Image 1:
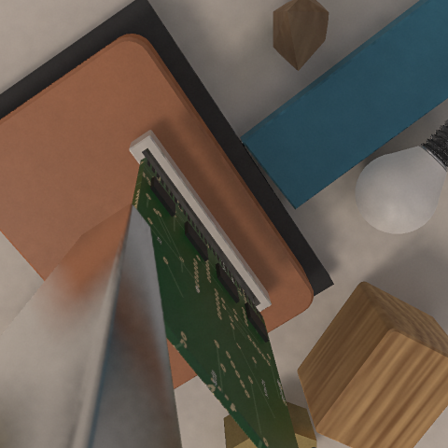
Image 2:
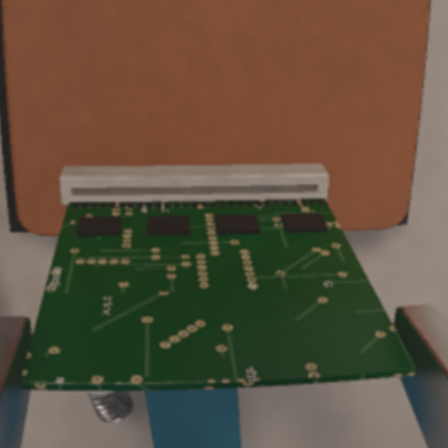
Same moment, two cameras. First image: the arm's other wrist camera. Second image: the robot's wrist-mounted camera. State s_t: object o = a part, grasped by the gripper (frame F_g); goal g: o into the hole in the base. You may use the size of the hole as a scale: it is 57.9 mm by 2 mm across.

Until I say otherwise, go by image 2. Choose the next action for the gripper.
It's lined up and straight, so guide it straight in.
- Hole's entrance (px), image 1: (204, 232)
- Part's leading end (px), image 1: (205, 242)
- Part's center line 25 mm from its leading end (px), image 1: (211, 288)
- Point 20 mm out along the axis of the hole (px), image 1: (208, 263)
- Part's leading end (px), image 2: (197, 203)
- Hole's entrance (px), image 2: (195, 190)
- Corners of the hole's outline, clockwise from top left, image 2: (72, 187), (316, 184), (315, 192), (73, 195)
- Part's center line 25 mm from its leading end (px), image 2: (204, 257)
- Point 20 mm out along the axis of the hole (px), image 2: (200, 228)
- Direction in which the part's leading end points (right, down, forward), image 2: [-0.09, -0.32, 0.94]
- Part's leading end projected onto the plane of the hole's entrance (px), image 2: (195, 190)
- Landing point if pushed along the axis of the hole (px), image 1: (204, 231)
